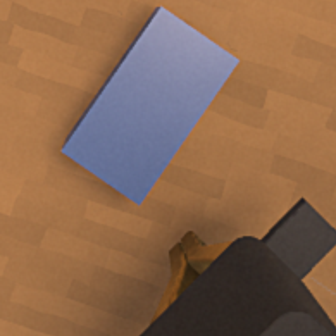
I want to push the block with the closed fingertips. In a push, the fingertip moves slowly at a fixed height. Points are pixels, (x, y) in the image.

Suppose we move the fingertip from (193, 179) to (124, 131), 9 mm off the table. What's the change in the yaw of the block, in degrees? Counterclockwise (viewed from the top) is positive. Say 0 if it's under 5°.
-32
